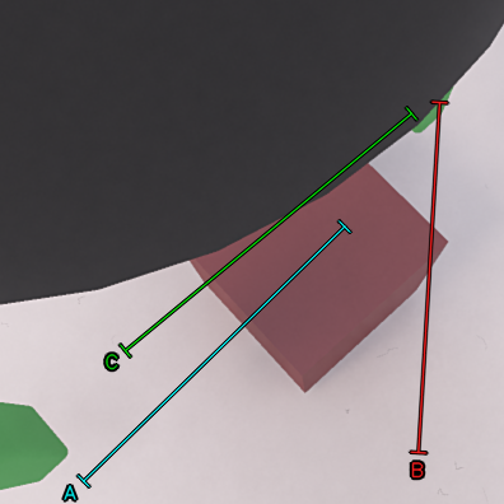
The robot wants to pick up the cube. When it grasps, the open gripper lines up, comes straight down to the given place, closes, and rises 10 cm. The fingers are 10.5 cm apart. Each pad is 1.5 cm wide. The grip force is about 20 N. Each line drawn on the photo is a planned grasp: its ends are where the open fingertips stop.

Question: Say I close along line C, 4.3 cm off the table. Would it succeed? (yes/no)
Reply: yes
